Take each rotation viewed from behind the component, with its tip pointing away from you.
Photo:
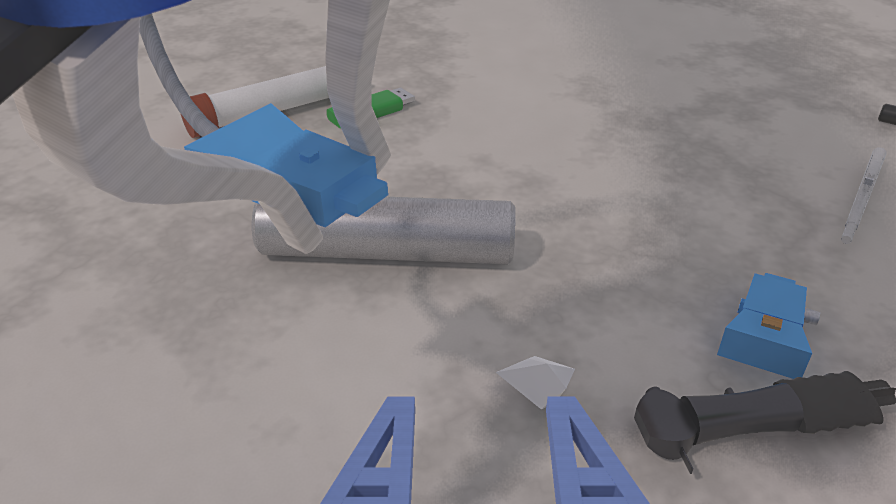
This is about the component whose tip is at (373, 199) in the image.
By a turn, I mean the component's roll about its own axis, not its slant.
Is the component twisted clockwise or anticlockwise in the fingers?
anticlockwise
